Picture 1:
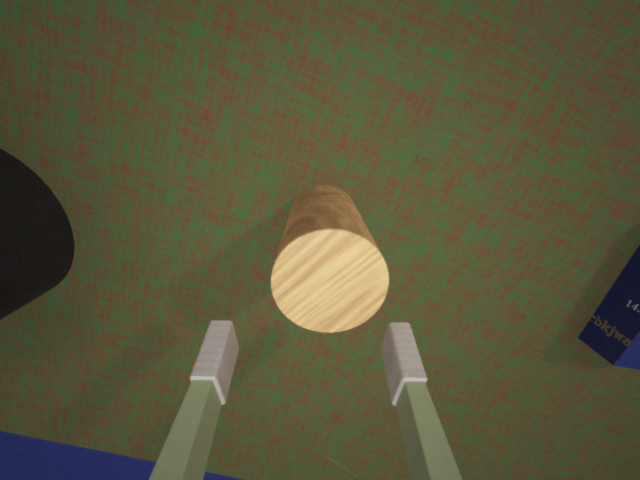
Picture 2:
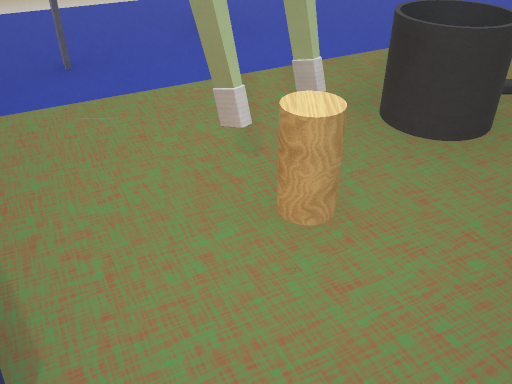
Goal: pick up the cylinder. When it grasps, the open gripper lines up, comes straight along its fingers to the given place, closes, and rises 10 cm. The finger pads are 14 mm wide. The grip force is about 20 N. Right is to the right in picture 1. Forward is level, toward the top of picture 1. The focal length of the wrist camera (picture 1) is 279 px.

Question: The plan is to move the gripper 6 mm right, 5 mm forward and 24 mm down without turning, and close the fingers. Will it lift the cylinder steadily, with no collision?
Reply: No
